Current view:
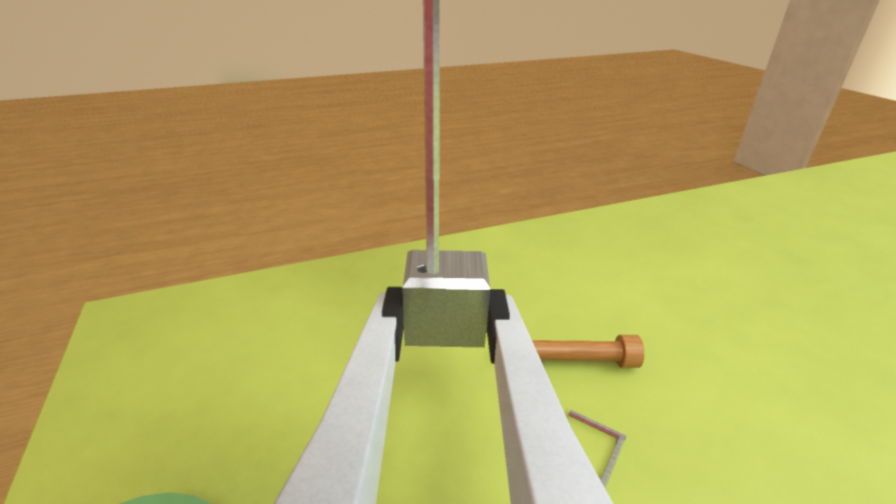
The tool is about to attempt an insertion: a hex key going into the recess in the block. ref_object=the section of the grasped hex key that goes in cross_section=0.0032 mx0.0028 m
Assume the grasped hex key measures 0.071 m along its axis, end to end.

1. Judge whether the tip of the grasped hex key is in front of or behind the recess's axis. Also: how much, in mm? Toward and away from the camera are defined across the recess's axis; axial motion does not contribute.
16.1 mm in front
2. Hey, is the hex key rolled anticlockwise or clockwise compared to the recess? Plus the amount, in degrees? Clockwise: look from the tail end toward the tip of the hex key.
Hard to tell from this view: probably between 1.0° clockwise and 35.0° anticlockwise. I'd look again from closer, or from another side.
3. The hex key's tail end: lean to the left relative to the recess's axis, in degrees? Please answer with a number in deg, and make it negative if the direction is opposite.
+0.8
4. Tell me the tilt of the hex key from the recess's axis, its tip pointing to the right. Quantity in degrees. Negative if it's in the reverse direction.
+0.8
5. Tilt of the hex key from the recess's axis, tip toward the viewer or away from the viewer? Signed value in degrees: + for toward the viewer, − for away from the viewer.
+1.0
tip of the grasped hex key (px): (432, 271)
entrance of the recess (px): (423, 269)
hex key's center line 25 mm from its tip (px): (432, 174)
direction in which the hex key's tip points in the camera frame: [-0.01, 0.85, 0.53]
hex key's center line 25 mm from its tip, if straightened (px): (433, 175)
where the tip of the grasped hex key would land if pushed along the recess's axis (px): (432, 304)
